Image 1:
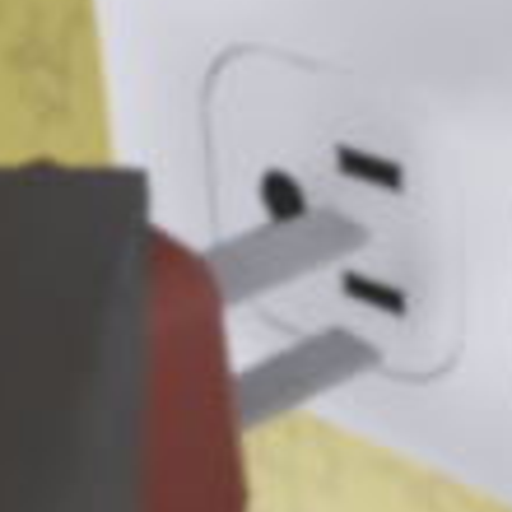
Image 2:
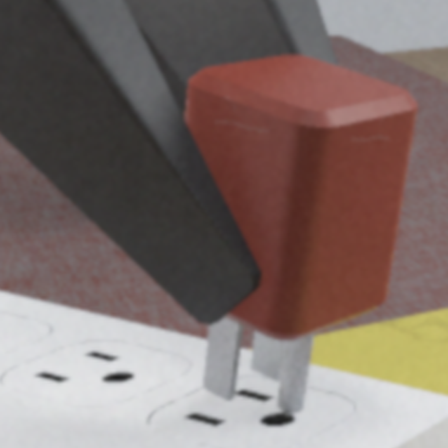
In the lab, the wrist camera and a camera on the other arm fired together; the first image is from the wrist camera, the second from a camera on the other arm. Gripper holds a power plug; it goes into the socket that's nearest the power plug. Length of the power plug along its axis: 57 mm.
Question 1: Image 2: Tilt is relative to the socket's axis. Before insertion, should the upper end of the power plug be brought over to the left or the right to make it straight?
left
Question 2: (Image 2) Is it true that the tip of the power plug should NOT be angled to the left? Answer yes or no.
yes
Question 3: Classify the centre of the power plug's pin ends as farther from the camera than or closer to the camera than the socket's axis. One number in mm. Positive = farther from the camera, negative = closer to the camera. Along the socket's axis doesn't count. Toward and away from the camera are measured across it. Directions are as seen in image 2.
3
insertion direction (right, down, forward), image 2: [0.05, 0.95, 0.32]
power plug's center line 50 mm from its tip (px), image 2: [300, 121]
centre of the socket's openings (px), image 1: [329, 216]
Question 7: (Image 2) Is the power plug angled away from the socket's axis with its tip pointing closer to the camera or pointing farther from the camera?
farther
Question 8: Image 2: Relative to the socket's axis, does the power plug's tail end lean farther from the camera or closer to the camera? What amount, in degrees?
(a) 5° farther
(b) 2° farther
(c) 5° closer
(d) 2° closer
c
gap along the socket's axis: 2 mm
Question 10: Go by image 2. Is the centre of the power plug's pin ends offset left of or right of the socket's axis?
right
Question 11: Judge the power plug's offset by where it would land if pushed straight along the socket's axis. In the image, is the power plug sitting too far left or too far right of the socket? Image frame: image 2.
Right
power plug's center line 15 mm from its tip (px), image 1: [187, 324]
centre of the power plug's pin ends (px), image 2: [264, 395]
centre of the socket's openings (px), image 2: [251, 412]
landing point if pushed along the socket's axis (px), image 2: [264, 404]
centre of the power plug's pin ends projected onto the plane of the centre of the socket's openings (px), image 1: [335, 257]
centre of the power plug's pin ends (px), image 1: [323, 263]
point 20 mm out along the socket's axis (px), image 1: [170, 300]
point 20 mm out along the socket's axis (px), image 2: [243, 303]
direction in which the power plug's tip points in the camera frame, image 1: [0.75, -0.40, 0.53]
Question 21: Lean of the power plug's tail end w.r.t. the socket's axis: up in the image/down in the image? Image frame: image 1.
up
